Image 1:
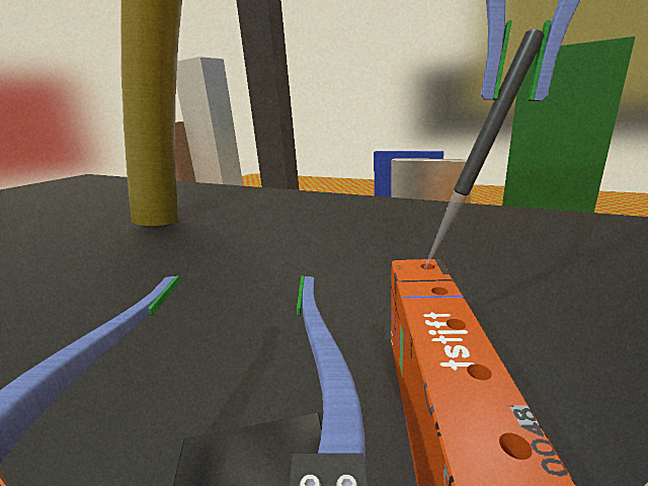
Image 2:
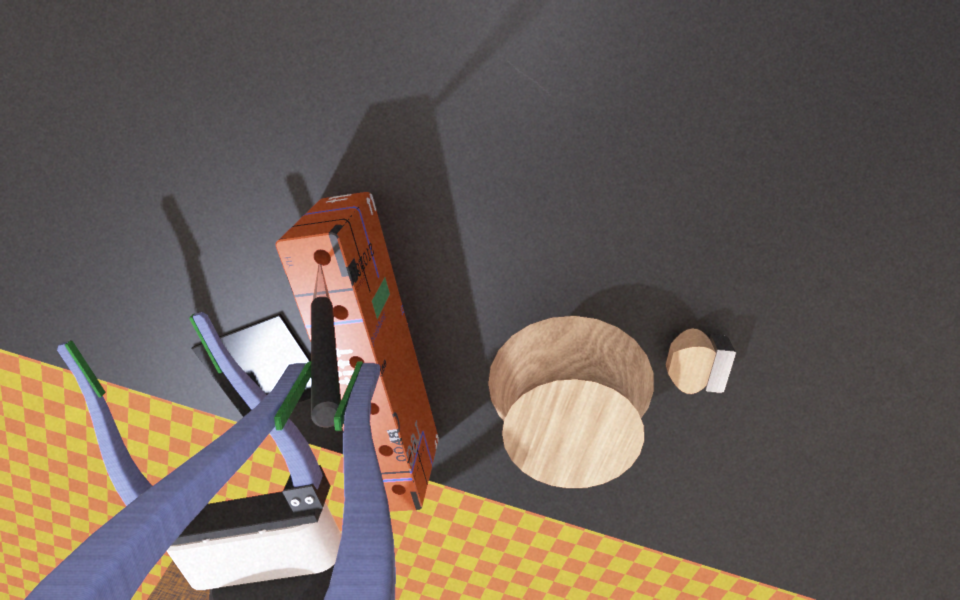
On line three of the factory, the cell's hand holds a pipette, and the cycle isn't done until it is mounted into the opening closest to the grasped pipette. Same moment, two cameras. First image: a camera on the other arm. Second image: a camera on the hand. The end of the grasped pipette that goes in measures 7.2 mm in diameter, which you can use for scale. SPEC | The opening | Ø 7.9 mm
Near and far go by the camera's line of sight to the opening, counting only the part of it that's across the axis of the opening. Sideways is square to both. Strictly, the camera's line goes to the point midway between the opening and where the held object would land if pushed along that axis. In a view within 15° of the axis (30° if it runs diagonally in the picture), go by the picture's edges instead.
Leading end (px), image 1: (425, 268)
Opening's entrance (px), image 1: (427, 266)
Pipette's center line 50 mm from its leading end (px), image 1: (465, 183)
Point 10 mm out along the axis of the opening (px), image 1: (428, 250)
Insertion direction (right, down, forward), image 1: [0.07, 0.93, 0.37]
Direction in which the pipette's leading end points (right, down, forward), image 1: [-0.29, 0.88, 0.36]
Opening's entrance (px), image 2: (322, 257)
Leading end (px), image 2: (319, 265)
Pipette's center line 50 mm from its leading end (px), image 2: (322, 310)
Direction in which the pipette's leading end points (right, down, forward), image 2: [-0.25, -0.39, 0.88]
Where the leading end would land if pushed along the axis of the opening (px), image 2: (320, 264)
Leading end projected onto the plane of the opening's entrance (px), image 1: (425, 269)

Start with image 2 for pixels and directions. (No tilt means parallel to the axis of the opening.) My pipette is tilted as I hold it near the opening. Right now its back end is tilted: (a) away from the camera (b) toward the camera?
b

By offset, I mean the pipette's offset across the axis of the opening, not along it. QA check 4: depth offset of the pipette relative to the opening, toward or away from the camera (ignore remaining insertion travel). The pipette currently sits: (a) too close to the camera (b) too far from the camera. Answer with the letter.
b

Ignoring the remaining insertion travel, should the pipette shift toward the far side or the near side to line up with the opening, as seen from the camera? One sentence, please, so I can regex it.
It should shift toward the near side.
